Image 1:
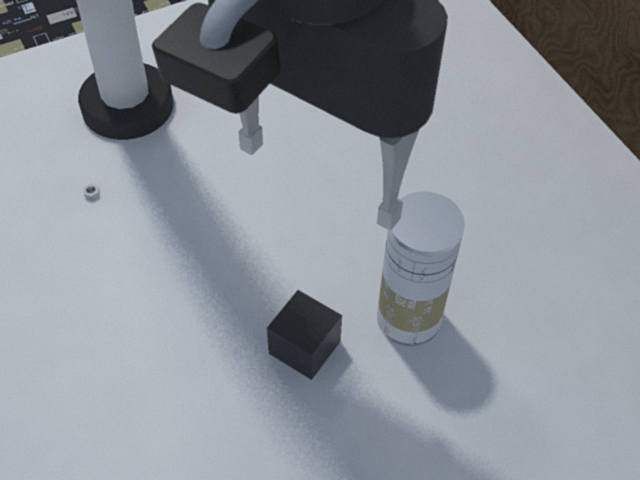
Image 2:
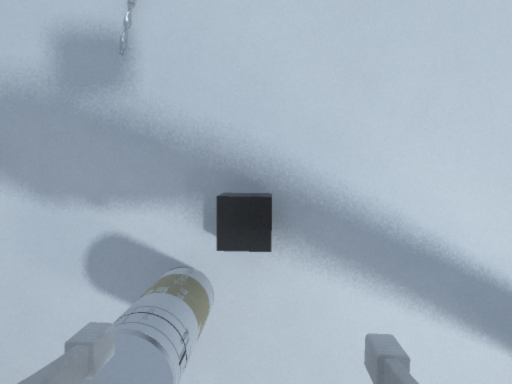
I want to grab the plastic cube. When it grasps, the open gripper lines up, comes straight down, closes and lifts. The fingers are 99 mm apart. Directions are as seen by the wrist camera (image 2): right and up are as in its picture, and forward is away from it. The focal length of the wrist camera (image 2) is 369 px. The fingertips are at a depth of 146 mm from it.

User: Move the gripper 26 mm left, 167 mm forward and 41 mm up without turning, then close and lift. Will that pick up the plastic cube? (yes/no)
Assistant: yes
